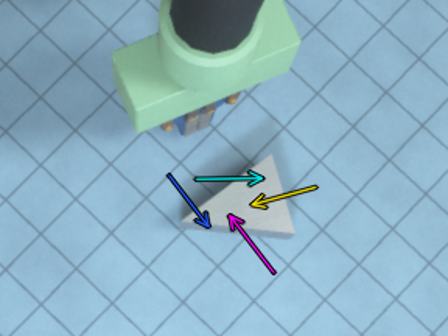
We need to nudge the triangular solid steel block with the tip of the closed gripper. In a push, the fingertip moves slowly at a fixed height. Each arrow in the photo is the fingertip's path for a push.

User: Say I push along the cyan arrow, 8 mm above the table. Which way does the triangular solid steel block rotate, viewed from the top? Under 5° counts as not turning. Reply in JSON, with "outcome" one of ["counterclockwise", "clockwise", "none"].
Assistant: {"outcome": "clockwise"}
